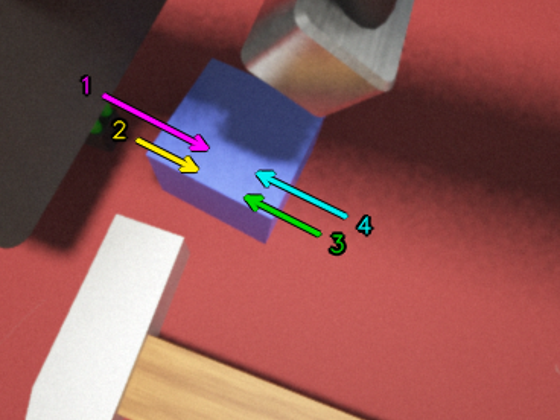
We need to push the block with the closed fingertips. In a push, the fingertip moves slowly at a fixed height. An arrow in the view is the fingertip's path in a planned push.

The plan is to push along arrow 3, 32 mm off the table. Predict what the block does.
It slides, and turns clockwise by about 25° (seen from above).
